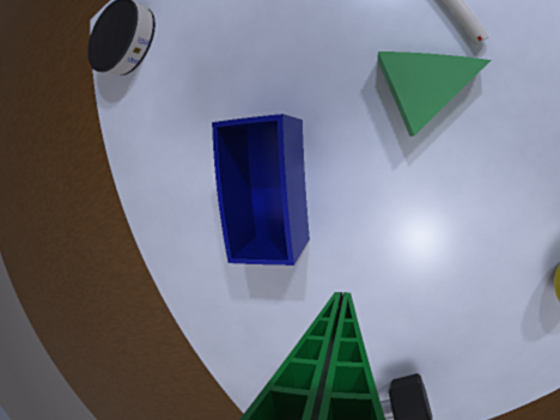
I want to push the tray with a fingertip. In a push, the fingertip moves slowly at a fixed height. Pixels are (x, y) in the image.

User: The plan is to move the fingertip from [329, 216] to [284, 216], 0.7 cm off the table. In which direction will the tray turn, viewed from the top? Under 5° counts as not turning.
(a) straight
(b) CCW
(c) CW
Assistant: c

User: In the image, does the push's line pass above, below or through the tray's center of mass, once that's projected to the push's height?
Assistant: Below it

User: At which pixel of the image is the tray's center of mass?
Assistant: [266, 186]

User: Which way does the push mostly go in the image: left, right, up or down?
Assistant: left
